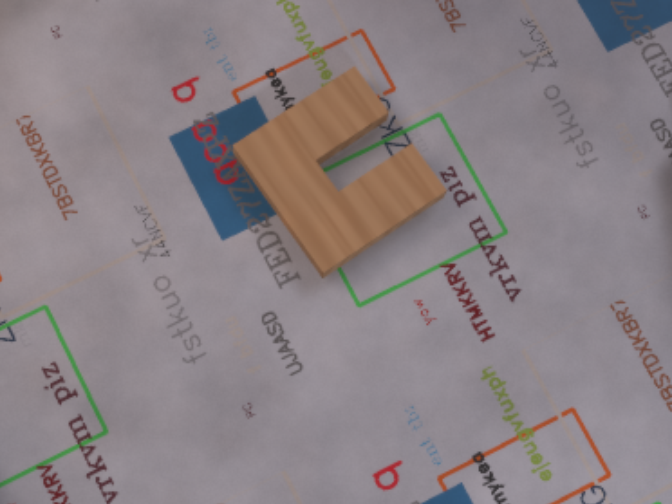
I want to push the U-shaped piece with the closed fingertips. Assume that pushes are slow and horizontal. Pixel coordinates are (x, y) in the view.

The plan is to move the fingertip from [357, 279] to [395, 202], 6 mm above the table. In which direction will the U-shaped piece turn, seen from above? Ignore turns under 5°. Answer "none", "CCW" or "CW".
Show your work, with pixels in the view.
In the view, it goes mostly up.
The center of mass is at [334, 174].
The push's line passes right of the center of mass.
Pushing up, right of the center of mass, turns it counterclockwise.
Answer: CCW
